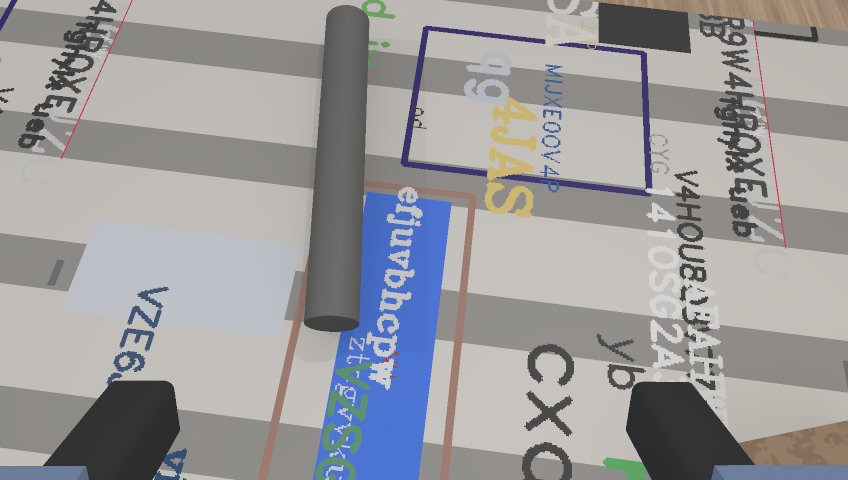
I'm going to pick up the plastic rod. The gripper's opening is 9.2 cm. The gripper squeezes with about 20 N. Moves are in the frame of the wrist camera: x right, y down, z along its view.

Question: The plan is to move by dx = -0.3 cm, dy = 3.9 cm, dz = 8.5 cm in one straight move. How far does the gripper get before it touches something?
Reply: About 6.1 cm

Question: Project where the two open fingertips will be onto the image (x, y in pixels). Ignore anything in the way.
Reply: (271, 451) and (536, 450)

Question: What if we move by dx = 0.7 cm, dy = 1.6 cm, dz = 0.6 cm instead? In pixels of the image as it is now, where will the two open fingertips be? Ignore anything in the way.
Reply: (222, 472) and (647, 472)

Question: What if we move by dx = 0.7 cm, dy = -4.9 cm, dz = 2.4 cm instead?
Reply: (247, 177) and (620, 181)

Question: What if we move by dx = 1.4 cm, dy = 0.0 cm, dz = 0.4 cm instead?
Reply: (256, 397) and (686, 398)

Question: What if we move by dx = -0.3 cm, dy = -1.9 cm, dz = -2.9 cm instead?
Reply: (87, 333) and (668, 335)

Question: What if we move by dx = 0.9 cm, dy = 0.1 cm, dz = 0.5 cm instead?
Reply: (231, 402) and (657, 402)

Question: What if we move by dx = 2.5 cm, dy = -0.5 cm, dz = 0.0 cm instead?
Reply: (303, 377) and (746, 379)
